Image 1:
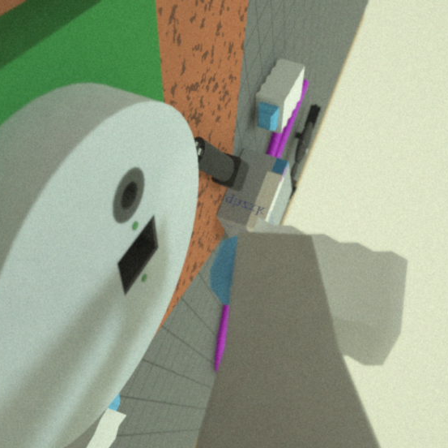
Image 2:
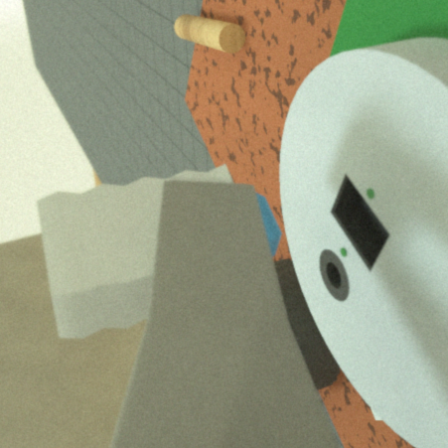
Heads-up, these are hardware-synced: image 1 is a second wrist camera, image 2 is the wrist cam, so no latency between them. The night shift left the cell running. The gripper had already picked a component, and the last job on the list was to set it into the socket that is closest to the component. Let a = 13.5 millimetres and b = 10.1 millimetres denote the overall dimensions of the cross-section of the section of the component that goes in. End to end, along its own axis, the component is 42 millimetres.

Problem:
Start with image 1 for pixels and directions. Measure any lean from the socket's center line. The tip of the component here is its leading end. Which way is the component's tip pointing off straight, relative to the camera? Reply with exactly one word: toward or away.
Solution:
toward

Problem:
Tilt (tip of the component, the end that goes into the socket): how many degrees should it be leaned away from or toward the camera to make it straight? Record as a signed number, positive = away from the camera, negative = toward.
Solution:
3°

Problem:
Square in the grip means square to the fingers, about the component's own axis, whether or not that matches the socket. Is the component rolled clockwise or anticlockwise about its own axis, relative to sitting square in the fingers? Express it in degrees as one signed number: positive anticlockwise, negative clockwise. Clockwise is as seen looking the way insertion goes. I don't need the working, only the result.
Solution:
0

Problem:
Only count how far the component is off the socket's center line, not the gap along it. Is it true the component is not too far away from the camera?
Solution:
No

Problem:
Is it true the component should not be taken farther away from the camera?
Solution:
Yes

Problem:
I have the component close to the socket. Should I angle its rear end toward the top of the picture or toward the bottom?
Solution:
Bottom

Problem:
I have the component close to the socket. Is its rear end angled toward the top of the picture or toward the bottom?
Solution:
Top

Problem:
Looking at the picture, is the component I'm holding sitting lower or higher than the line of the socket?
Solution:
higher
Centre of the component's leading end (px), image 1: [216, 264]
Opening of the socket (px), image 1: [139, 254]
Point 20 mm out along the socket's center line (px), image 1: [219, 283]
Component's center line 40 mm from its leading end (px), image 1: [386, 309]
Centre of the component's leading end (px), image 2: [270, 225]
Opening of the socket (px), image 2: [357, 222]
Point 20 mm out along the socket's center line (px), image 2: [267, 249]
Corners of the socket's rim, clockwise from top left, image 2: [346, 176], [387, 234], [369, 268], [332, 212]
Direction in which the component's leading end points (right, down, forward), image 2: [0.95, -0.16, 0.26]
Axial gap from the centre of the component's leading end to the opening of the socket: 17.1 mm
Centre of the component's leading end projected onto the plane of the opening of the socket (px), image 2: [345, 203]
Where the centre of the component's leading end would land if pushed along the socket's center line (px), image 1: [150, 240]

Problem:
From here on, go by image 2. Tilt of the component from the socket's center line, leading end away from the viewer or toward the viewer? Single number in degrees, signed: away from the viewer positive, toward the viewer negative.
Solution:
-3

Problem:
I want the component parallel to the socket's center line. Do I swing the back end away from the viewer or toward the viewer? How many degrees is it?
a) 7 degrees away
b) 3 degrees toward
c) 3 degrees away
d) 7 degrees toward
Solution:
b
